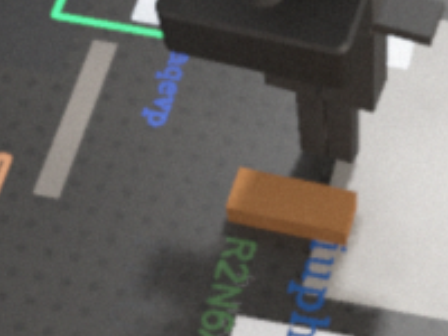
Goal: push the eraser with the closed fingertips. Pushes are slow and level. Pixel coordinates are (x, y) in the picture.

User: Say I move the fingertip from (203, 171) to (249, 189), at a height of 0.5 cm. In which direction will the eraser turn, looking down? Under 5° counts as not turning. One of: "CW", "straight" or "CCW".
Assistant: straight
